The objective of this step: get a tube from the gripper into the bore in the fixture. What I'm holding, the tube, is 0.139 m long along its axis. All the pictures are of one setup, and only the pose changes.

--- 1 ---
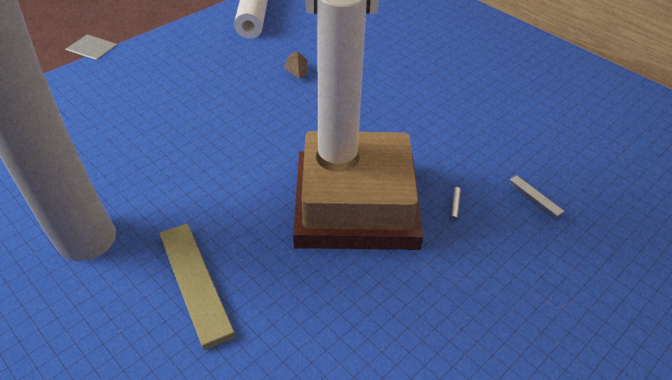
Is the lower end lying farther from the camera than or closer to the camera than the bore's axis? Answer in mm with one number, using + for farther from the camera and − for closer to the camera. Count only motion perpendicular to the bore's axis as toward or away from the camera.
0
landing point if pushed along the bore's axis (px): [337, 156]
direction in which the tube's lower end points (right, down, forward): [-0.02, 0.69, 0.72]

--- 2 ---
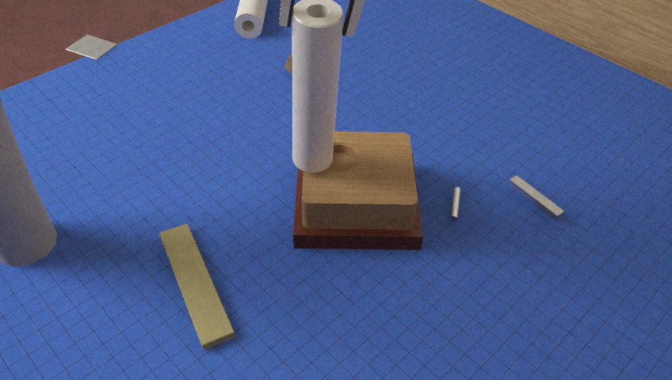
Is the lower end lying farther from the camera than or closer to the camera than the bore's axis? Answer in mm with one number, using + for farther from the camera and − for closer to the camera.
-8
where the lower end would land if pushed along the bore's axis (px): [312, 162]
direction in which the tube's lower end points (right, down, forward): [-0.06, 0.63, 0.78]

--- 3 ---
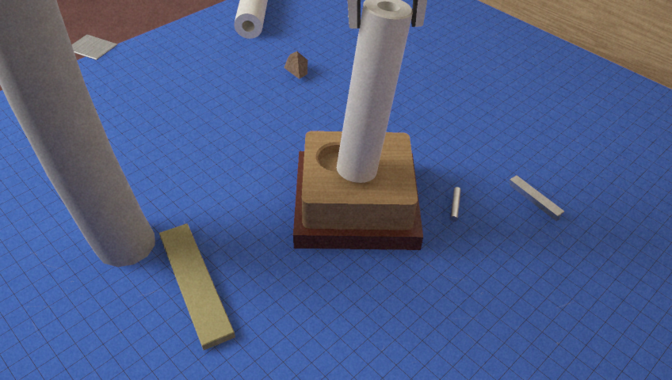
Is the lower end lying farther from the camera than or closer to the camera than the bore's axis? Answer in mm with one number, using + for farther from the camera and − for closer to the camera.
-20
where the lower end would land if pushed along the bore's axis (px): [356, 173]
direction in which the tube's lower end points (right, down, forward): [-0.13, 0.74, 0.66]

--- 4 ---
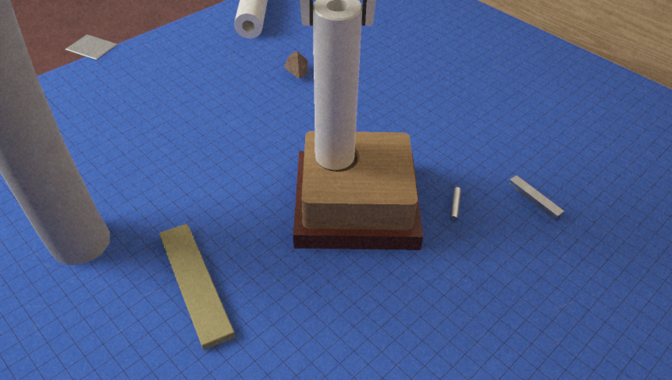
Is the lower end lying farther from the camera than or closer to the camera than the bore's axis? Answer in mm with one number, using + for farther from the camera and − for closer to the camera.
0
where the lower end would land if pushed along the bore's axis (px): [334, 156]
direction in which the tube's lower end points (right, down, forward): [-0.02, 0.67, 0.74]

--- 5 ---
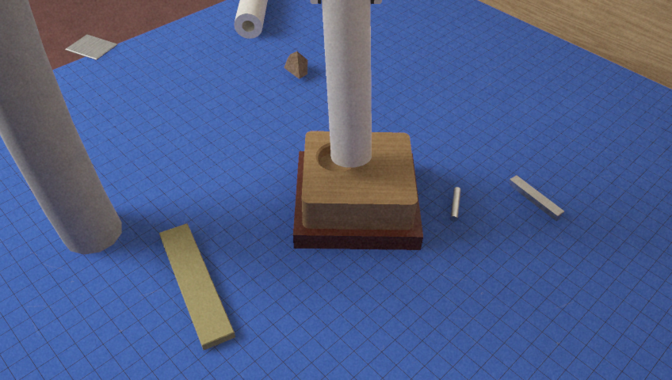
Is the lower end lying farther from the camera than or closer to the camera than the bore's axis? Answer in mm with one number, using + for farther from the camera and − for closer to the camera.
-12
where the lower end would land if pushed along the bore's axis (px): [350, 167]
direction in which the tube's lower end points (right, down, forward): [0.04, 0.80, 0.60]
